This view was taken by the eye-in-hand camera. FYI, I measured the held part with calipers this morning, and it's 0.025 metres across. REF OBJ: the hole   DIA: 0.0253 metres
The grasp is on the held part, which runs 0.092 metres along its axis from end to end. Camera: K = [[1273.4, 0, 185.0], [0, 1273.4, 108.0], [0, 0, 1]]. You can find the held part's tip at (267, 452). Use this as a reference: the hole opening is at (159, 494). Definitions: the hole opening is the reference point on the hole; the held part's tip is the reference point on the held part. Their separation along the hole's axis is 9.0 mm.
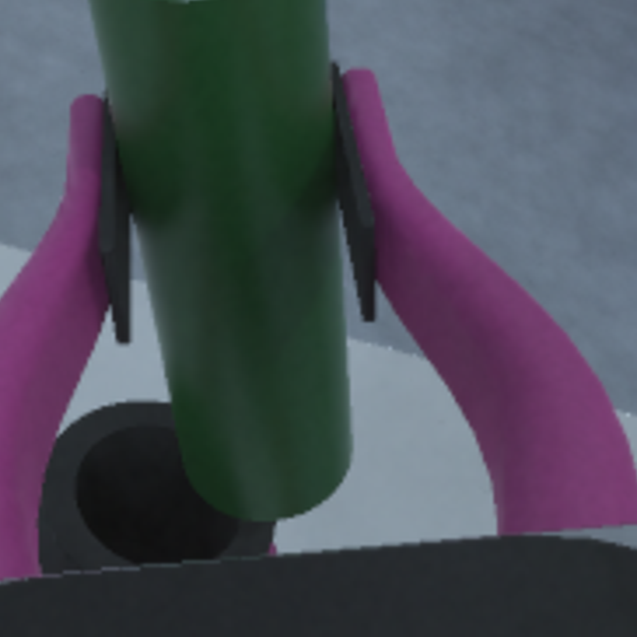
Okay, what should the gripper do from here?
Tilt the held part's back end 17 degrees right and 9 degrees farther from the camera, pivoting on its leading end. Move the held part 12.9 mm left and 6.9 mm closer to the camera. Then slide it straight in.
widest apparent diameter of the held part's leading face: 144 px
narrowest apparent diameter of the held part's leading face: 122 px
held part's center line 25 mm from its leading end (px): (253, 342)
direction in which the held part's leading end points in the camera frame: [0.12, 0.76, 0.64]
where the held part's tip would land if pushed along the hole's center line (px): (253, 490)
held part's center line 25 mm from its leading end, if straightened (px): (313, 336)
